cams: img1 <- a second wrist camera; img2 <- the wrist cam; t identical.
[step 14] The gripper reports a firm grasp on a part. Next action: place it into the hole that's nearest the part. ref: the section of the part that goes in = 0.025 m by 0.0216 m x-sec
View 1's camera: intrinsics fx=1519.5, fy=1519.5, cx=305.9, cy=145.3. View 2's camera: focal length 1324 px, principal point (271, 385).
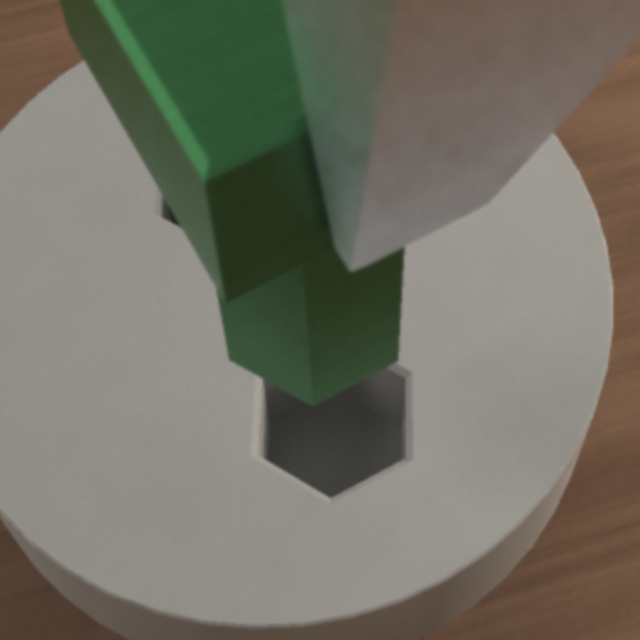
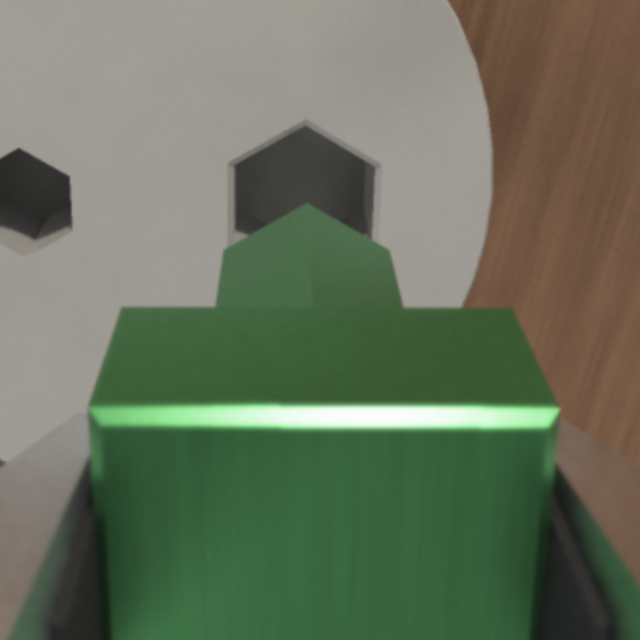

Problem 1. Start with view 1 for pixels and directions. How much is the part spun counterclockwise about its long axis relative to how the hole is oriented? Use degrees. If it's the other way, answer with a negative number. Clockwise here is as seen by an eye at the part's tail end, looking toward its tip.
1

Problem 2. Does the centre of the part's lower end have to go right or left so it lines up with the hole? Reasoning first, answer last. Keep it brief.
Tip at (314, 319), hole at (332, 414)
Gap along the axis ≈ 35.2 mm
Pushed straight in, it lands at (320, 416)
Its miss has a component of 12.0 px left
Scale that way ≈ 6.65 px/mm
Offset = 12.0 / 6.65 = 1.8 mm
So: right
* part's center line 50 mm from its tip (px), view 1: (302, 112)
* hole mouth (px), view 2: (303, 207)
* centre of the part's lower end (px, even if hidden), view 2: (305, 292)
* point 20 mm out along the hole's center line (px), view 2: (307, 245)
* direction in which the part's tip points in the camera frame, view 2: [0.01, -0.39, 0.92]
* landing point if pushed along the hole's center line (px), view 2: (300, 218)

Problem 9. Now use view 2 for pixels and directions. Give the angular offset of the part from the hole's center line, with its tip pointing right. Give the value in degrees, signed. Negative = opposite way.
0
